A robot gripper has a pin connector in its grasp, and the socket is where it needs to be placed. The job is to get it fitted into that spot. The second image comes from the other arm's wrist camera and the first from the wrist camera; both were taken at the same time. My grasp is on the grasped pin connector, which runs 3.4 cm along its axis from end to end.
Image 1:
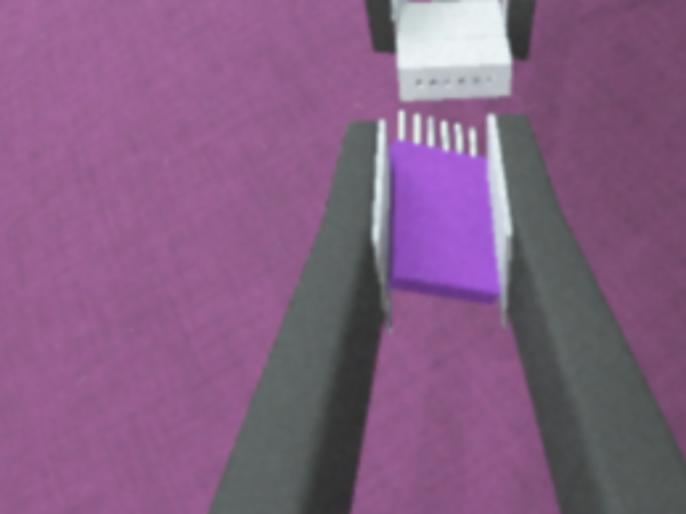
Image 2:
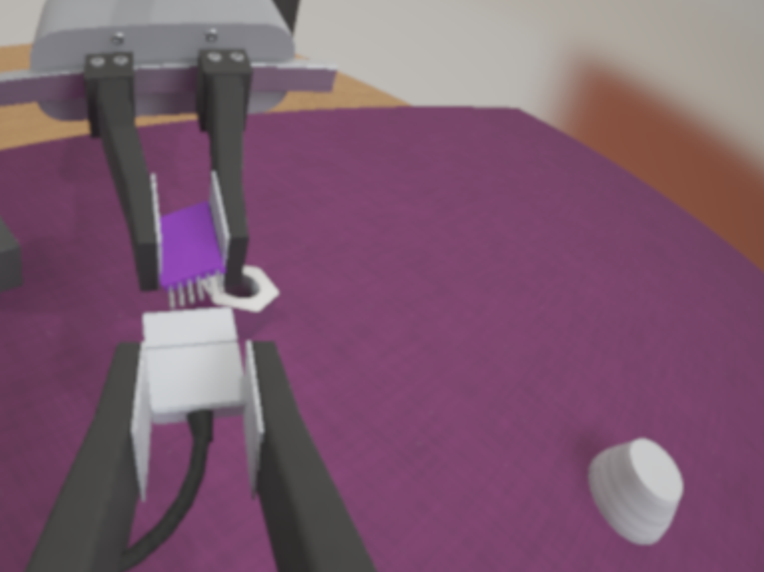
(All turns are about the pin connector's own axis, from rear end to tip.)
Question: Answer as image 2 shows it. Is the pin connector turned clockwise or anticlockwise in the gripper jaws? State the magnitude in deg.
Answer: Anticlockwise, 22°
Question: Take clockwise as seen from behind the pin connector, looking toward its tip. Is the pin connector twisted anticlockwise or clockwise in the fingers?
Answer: Clockwise
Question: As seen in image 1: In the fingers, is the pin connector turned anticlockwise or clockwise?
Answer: Clockwise
